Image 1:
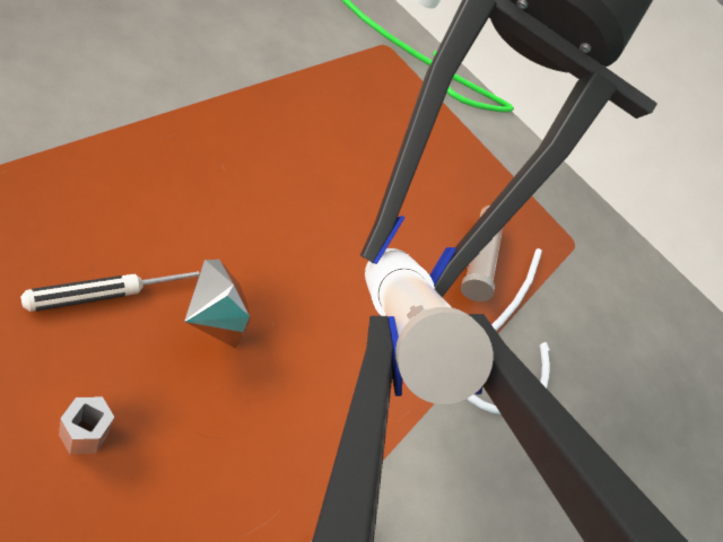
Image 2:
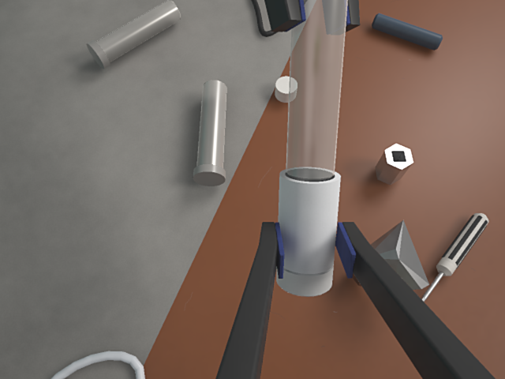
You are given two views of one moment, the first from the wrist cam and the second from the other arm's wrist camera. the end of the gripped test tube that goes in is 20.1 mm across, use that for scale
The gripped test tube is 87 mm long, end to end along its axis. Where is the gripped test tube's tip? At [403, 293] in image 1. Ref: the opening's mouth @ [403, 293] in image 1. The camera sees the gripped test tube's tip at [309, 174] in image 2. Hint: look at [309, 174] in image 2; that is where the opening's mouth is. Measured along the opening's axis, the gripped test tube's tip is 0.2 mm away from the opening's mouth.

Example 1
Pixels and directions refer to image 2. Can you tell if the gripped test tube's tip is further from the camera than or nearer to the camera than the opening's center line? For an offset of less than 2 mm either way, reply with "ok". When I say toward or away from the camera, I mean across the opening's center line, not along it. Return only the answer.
ok
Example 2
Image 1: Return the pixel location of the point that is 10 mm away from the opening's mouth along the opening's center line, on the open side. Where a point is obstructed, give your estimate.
[406, 298]
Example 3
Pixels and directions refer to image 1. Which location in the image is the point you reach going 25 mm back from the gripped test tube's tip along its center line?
[412, 306]
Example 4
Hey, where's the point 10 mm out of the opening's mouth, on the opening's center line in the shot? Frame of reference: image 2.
[311, 151]
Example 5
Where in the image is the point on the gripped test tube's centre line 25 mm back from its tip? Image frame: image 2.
[313, 114]
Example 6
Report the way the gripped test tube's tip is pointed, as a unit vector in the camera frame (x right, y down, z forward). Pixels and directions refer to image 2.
[-0.01, 0.95, 0.31]
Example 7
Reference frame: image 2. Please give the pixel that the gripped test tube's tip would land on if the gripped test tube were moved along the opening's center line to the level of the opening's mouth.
[309, 174]
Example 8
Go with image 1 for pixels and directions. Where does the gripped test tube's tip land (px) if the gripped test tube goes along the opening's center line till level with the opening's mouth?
[403, 293]
